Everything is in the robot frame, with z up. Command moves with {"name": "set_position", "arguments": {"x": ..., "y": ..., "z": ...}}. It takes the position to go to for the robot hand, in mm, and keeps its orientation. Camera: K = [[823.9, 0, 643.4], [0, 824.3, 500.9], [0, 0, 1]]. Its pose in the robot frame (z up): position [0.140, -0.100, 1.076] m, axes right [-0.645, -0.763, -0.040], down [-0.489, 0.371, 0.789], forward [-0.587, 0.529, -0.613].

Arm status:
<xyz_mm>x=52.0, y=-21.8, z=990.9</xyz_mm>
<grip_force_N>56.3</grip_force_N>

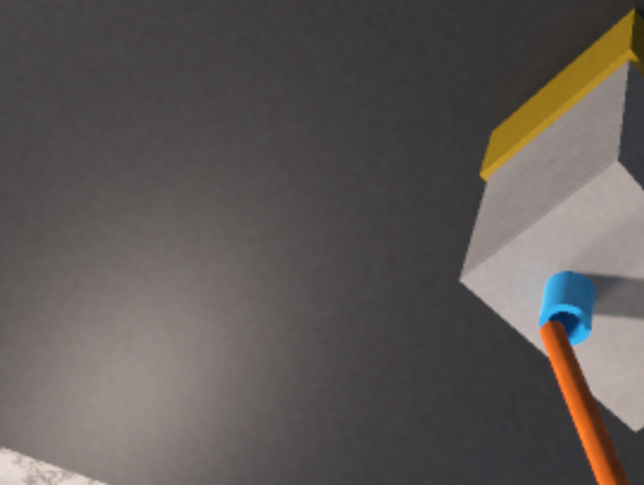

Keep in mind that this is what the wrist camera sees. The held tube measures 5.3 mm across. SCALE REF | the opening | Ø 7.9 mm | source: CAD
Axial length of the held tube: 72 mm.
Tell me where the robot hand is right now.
x=52.0, y=-21.8, z=990.9
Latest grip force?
56.3 N
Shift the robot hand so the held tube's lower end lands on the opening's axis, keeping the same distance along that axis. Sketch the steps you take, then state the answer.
Now at x=52.0, y=-21.8, z=990.9
Move by x=-3.2, y=-0.4, z=0.0
x: 52.0 - 3.2 = 48.8
y: -21.8 - 0.4 = -22.2
z: 990.9 + 0.0 = 990.9
Answer: {"name": "set_position", "arguments": {"x": 48.8, "y": -22.2, "z": 990.9}}
